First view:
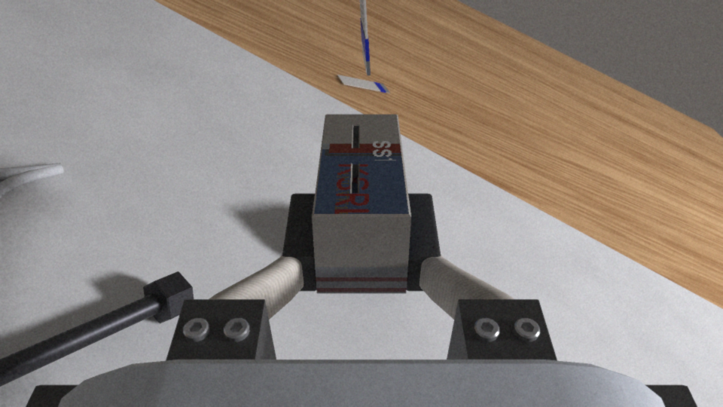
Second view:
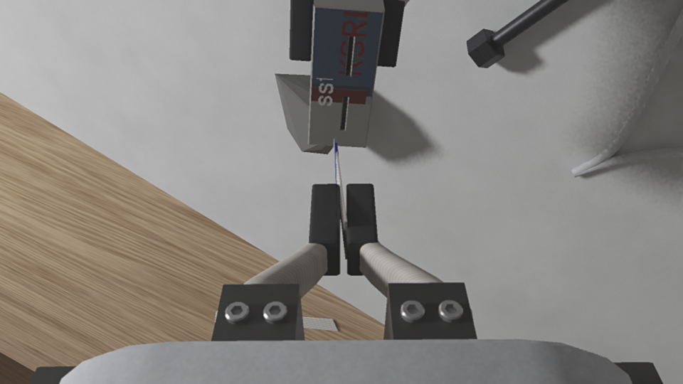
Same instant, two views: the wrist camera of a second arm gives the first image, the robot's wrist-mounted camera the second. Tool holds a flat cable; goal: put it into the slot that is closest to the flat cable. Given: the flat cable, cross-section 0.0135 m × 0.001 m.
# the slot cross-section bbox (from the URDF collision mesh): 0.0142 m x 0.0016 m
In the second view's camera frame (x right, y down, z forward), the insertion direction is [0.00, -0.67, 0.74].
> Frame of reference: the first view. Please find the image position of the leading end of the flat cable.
(366, 63)
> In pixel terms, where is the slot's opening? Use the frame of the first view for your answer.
(355, 135)
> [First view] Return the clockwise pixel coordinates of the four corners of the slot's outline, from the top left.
(353, 124), (358, 124), (358, 147), (352, 147)
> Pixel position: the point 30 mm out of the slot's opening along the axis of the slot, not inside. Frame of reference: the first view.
(355, 29)
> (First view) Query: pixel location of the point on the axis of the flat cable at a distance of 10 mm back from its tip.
(364, 27)
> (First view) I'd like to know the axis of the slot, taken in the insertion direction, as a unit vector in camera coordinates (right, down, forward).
[0.00, 0.82, 0.57]
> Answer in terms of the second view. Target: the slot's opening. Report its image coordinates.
(344, 114)
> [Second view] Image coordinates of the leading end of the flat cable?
(335, 154)
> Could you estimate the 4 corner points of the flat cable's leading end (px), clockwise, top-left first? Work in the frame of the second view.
(333, 136), (336, 136), (337, 170), (334, 170)
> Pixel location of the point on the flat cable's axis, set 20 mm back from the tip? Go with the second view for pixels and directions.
(339, 187)
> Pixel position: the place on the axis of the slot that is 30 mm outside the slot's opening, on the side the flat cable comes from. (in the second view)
(344, 165)
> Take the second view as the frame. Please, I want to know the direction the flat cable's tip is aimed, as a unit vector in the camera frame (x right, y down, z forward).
[-0.07, -0.58, 0.81]
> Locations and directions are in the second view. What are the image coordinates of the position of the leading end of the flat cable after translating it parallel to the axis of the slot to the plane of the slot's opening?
(335, 121)
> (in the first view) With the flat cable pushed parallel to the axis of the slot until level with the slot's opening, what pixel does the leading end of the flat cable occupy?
(366, 130)
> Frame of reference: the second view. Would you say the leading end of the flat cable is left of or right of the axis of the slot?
left
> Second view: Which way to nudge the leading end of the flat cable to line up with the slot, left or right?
right
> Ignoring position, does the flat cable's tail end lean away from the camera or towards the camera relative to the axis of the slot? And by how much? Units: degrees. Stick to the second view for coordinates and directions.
6.3 degrees towards
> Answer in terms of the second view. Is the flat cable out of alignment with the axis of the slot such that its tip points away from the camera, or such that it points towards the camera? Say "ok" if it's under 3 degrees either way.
away
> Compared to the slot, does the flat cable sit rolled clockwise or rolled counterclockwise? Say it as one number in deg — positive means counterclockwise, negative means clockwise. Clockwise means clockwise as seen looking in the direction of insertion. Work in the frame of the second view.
5.0
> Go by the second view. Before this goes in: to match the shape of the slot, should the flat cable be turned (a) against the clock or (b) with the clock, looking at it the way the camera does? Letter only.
b
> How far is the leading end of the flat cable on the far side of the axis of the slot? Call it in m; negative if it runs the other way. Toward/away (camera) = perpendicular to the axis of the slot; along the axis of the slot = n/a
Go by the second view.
0.0030
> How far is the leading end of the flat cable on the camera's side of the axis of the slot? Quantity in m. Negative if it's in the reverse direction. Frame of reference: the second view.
-0.0030
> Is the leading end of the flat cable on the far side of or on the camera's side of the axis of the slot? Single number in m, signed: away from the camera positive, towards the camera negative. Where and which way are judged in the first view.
0.0033
